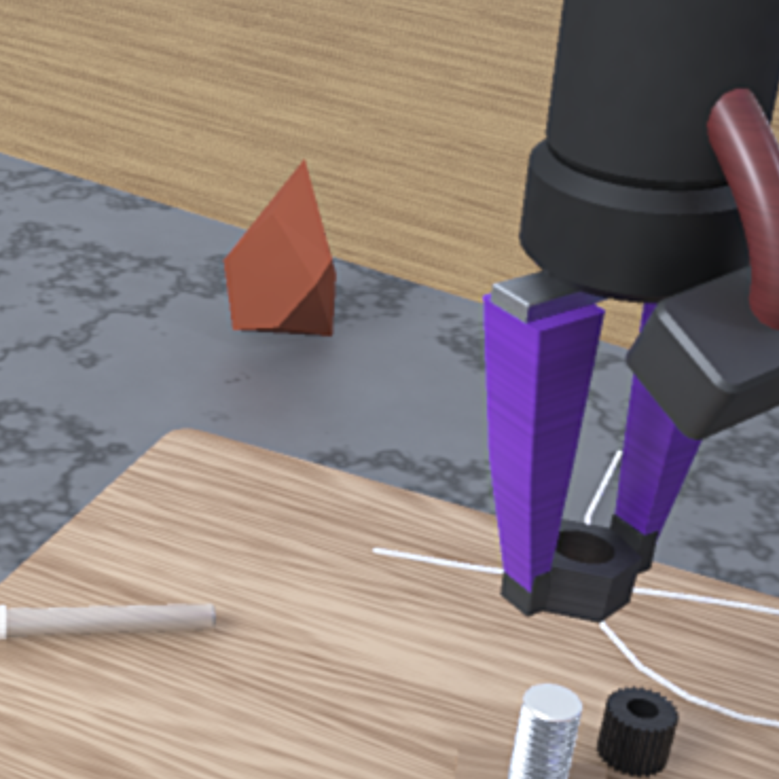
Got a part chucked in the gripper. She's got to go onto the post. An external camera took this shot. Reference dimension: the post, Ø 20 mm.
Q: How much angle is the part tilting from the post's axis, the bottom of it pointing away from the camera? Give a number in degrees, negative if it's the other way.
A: -3
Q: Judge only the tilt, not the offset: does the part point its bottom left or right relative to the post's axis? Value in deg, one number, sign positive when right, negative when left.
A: -2
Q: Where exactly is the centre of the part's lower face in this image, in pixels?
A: [571, 591]
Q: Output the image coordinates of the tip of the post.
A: [553, 701]
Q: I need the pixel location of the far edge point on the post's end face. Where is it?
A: [556, 685]
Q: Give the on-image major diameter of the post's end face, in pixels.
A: 56
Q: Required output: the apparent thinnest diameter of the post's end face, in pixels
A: 33
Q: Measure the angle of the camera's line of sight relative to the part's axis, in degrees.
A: 60
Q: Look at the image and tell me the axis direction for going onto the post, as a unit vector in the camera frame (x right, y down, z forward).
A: [-0.03, 0.85, 0.52]
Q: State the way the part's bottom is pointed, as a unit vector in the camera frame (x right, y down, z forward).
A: [-0.08, 0.87, 0.48]
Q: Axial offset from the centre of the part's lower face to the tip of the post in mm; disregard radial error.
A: 45.3 mm
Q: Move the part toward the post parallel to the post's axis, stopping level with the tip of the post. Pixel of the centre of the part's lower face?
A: [548, 701]
